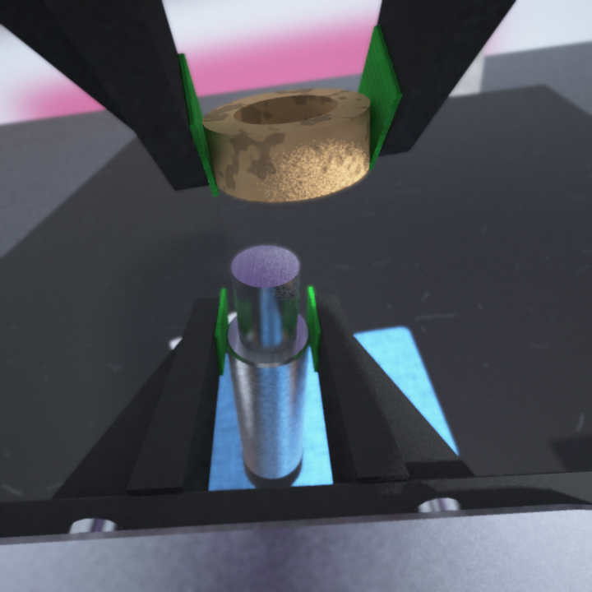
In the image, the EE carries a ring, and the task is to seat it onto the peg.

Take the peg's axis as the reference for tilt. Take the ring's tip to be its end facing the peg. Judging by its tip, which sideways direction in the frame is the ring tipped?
Right

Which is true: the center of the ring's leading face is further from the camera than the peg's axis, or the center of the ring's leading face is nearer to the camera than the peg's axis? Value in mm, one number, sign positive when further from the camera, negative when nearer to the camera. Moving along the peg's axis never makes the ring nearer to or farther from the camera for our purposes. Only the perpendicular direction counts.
-0.2

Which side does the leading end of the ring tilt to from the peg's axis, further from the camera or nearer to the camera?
Nearer

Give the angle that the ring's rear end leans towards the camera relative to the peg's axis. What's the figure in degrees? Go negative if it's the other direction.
-4
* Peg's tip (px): (265, 265)
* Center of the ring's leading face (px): (292, 169)
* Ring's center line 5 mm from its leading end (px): (288, 135)
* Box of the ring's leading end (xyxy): [217, 143, 369, 203]
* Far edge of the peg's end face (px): (266, 245)
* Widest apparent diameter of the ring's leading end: 153 px
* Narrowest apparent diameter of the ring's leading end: 58 px
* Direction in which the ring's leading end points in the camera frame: [0.10, 0.78, 0.62]
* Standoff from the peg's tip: 18.4 mm
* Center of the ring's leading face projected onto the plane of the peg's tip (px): (290, 265)
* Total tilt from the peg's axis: 8 degrees
